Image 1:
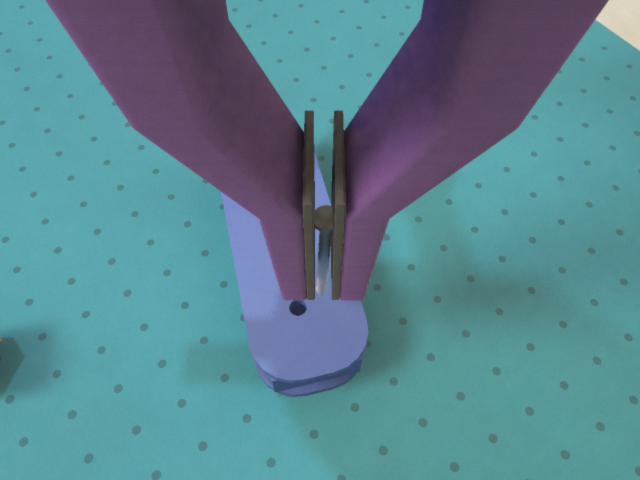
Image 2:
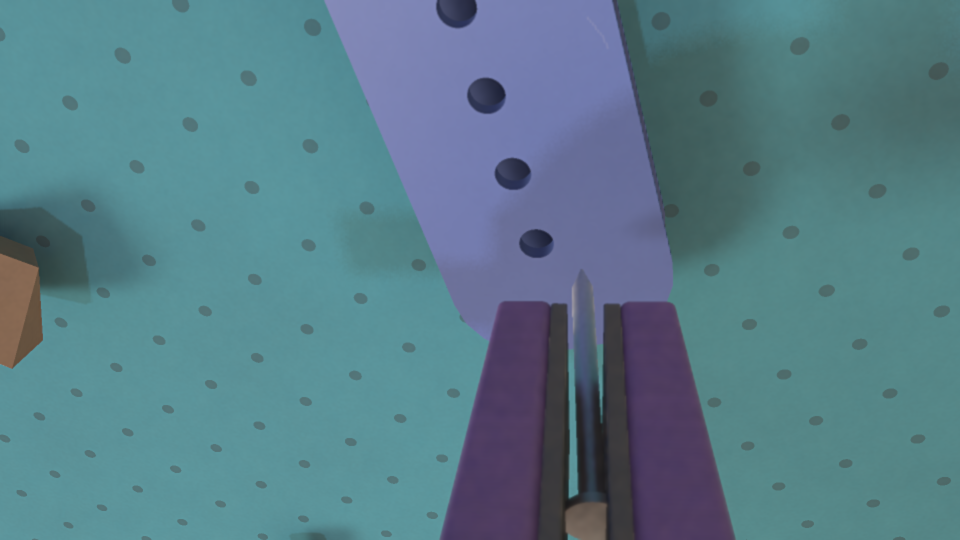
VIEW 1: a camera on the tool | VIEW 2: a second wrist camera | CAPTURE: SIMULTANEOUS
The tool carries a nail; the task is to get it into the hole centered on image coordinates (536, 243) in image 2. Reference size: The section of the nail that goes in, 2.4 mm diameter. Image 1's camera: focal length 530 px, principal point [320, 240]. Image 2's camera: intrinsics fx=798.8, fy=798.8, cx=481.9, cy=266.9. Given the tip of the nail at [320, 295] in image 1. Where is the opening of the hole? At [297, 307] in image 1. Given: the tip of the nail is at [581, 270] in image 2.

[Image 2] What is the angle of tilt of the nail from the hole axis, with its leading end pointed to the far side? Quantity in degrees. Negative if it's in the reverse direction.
-1
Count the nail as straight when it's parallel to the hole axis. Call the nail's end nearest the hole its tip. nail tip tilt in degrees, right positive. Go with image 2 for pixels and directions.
-2
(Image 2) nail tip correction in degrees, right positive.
2
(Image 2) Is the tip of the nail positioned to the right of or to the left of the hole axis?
right
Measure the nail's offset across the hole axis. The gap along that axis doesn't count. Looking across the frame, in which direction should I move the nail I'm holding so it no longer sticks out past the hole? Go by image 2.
To the left.
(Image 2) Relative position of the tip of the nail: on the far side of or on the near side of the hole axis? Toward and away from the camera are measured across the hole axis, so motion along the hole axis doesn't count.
near side
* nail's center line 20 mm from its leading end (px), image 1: [323, 255]
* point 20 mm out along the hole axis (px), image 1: [294, 269]
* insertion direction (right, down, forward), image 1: [0.00, 0.52, 0.85]
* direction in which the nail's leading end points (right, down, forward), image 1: [-0.03, 0.50, 0.87]
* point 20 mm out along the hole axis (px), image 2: [527, 350]
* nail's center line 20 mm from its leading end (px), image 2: [587, 394]
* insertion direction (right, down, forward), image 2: [0.10, -0.58, 0.81]
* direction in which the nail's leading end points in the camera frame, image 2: [0.07, -0.60, 0.80]
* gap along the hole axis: 6 mm
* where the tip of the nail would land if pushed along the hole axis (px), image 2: [581, 241]
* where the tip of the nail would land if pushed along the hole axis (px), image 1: [320, 306]
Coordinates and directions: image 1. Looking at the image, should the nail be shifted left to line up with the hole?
Yes
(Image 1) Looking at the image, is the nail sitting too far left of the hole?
No
